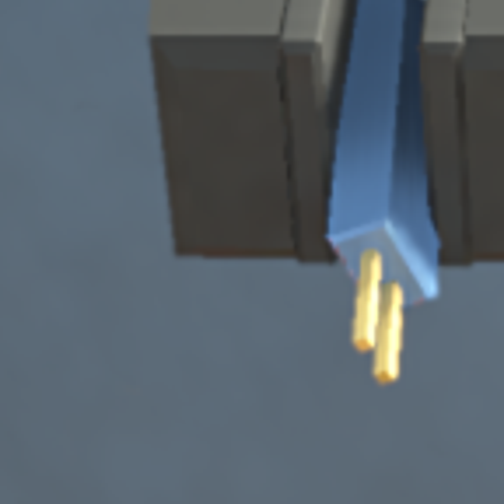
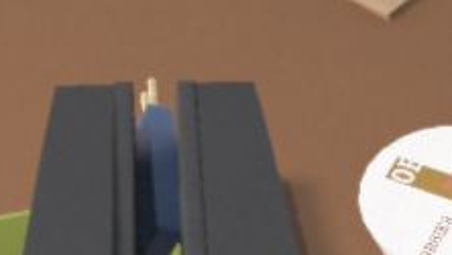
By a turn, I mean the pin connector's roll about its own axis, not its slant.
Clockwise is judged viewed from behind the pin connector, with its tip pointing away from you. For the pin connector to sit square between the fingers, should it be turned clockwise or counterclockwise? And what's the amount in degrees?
22° counterclockwise

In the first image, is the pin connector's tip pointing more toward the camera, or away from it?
toward
